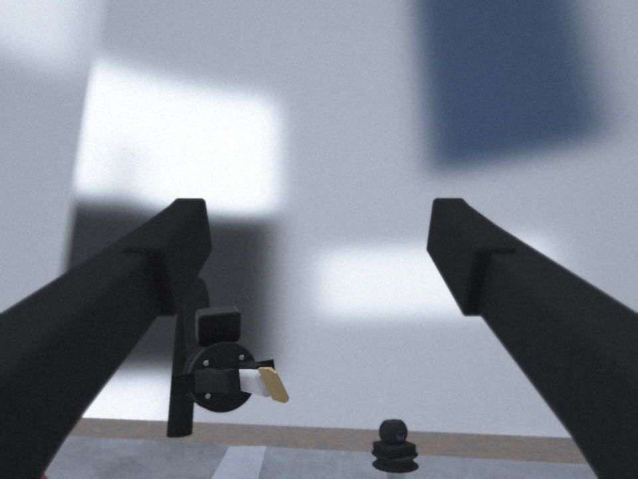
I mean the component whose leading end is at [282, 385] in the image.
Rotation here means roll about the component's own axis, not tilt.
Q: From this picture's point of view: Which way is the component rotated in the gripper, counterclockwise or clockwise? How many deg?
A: counterclockwise, 21.1 deg
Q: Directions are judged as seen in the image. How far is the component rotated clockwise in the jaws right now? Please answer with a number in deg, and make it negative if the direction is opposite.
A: -21.1
